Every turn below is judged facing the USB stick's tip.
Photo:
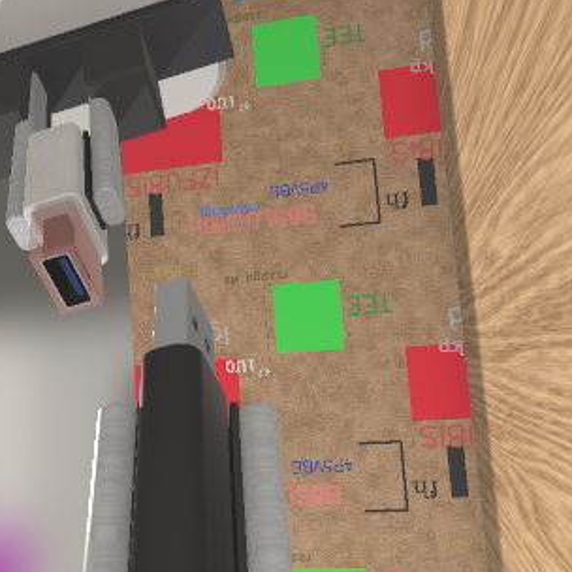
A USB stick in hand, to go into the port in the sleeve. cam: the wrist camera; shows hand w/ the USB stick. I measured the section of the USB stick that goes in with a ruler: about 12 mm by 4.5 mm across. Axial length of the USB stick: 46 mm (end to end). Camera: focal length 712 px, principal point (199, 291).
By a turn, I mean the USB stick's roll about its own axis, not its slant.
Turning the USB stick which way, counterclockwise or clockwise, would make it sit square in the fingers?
counterclockwise
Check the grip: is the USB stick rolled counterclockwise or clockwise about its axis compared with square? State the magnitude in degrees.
19 deg clockwise
